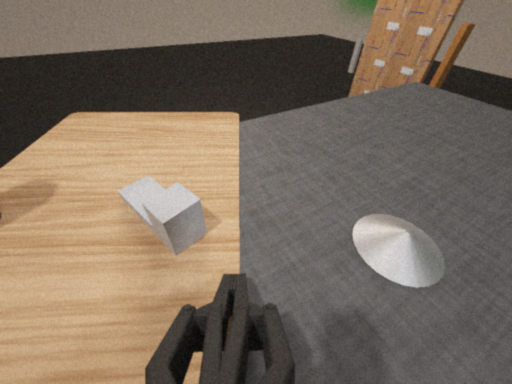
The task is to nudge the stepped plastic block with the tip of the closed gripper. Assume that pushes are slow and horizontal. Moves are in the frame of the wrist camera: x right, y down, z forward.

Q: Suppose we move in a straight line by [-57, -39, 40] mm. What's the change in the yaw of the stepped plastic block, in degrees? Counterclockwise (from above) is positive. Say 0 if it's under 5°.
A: 0
